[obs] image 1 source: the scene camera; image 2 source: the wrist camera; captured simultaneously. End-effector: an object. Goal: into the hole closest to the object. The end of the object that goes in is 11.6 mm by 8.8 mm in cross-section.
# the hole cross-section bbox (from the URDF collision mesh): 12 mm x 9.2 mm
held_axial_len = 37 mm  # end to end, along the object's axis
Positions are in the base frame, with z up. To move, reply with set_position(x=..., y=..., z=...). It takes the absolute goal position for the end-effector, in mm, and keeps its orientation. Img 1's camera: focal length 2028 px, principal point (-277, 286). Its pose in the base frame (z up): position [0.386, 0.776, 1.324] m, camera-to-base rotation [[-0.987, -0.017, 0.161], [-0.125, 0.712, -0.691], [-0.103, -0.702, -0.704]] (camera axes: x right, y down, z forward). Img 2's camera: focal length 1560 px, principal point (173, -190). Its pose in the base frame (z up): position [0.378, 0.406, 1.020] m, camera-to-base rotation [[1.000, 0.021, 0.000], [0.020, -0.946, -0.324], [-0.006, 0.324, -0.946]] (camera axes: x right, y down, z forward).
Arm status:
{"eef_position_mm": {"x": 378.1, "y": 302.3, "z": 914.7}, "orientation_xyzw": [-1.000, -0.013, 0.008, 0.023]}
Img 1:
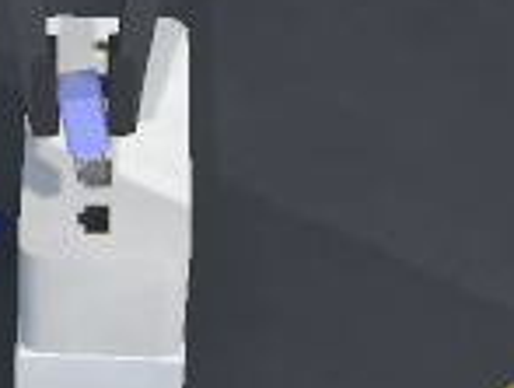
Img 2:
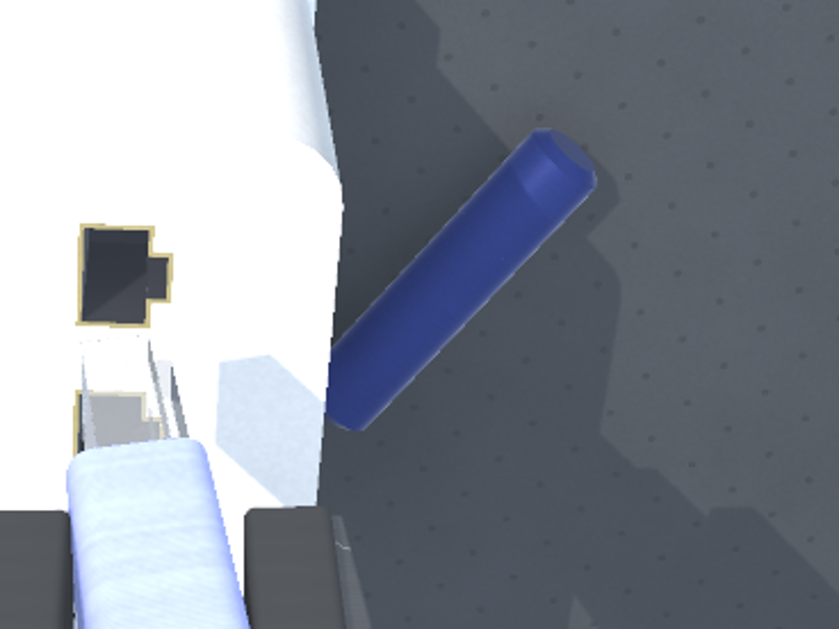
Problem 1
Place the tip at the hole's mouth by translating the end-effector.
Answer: set_position(x=377.3, y=301.7, z=896.6)
